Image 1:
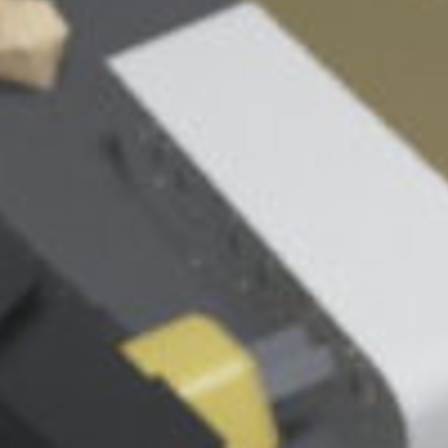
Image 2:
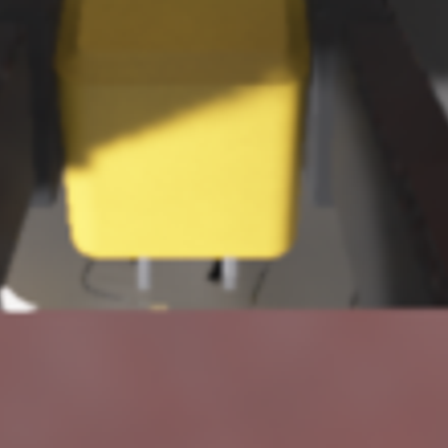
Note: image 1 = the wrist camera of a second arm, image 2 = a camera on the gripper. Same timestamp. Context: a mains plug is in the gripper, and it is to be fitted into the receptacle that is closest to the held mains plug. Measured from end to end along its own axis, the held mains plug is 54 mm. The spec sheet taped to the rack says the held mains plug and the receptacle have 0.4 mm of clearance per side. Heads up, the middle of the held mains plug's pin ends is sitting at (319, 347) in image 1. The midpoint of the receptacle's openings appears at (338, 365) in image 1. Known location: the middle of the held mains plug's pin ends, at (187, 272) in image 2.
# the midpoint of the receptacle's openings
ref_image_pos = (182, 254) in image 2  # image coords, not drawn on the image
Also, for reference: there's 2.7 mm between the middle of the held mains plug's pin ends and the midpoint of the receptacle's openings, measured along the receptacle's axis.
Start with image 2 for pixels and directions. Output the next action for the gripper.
Tilt the mains plug's tail end 3° left, pivoting on its tip. Roll it 19° clockwise, as seen from its tail end. Move the mains plug 1 mm left and 6 mm away from the camera. Then guide it straight in.
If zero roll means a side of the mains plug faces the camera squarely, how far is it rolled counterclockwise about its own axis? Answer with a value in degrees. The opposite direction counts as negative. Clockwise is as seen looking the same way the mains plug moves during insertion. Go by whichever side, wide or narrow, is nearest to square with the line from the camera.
-1
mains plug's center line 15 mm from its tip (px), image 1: (255, 375)
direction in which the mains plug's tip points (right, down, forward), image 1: [0.88, -0.39, 0.26]
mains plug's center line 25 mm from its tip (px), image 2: (185, 160)
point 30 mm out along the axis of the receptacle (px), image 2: (169, 117)
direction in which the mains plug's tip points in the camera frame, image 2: [0.00, 0.79, 0.62]
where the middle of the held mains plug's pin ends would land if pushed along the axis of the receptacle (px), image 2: (188, 284)
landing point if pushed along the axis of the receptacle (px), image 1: (329, 342)
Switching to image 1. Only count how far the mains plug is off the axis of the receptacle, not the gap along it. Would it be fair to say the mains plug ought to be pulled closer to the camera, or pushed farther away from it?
pushed
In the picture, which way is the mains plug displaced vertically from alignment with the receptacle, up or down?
Up
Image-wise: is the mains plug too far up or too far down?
Too far up
